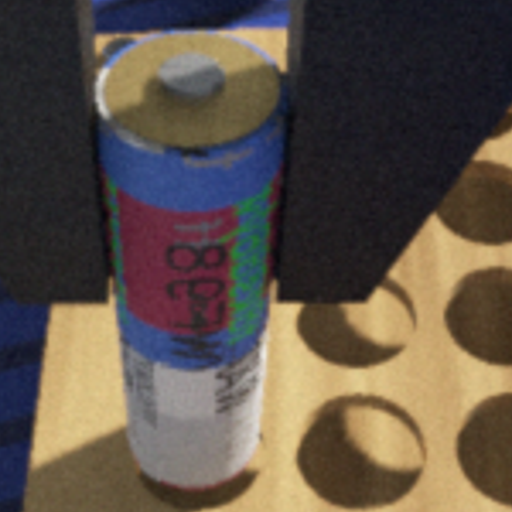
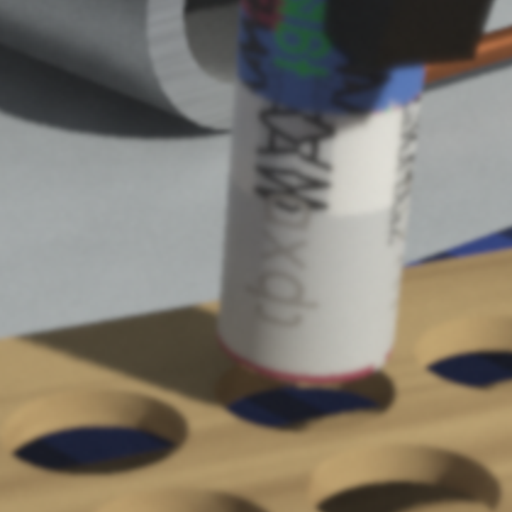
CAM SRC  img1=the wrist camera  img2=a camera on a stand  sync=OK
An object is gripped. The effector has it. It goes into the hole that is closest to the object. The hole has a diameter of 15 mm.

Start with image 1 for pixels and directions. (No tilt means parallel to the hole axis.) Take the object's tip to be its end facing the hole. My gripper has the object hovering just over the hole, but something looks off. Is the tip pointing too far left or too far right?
Too far left.
